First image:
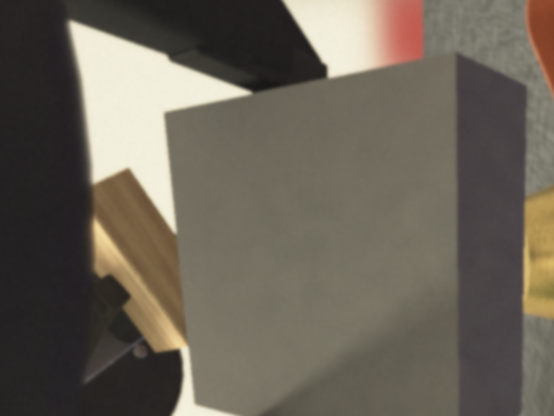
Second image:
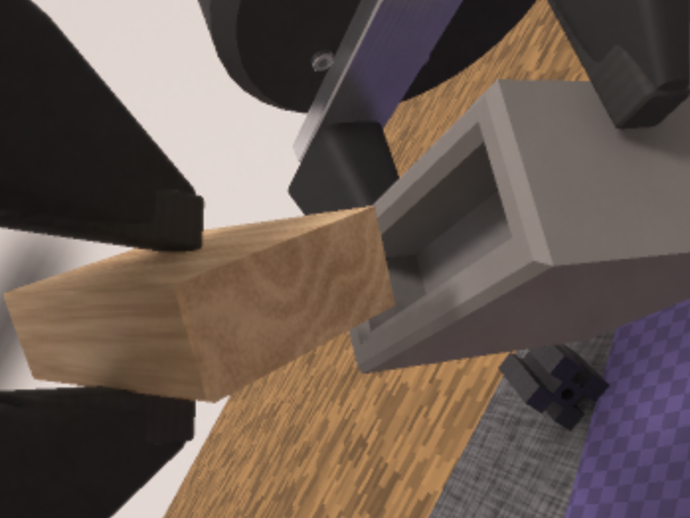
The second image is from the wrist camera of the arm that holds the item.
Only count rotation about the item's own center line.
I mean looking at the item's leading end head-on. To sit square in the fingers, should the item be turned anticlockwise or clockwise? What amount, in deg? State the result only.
2° anticlockwise
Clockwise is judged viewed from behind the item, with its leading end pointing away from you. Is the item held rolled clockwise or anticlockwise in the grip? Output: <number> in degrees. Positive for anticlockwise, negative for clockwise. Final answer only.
+2
